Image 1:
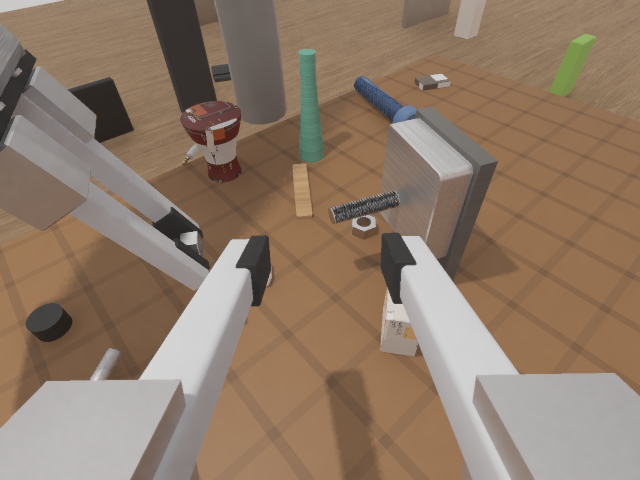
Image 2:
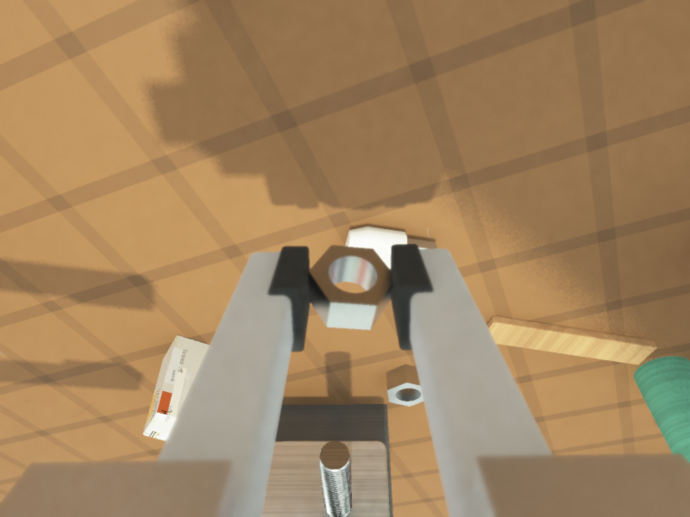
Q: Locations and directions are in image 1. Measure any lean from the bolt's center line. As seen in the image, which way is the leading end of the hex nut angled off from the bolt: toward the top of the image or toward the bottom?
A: bottom
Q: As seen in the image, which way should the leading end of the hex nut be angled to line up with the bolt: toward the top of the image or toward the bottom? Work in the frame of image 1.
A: top
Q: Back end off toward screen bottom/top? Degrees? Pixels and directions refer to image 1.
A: Toward screen top, 6°
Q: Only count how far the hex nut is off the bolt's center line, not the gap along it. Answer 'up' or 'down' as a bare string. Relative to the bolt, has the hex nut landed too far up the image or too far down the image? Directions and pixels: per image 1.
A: up
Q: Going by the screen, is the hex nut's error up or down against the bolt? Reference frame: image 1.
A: The error is up on the screen.
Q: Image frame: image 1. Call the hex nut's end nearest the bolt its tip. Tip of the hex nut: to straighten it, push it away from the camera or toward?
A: Away
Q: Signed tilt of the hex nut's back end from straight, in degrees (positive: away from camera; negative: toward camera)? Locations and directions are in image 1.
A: +5°
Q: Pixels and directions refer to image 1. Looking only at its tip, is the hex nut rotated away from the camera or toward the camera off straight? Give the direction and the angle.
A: Toward the camera, 5°
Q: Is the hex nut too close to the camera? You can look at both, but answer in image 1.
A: No.
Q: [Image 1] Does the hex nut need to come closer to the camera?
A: Yes.
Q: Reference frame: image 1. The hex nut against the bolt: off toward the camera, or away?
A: away
